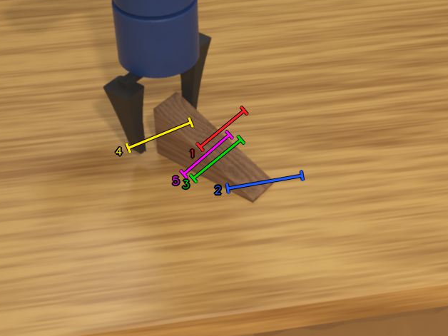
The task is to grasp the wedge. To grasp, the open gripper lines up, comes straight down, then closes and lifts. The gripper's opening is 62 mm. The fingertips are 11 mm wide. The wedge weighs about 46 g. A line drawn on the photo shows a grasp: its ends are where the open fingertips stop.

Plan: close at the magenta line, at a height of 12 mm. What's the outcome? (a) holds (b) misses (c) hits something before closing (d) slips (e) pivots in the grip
a
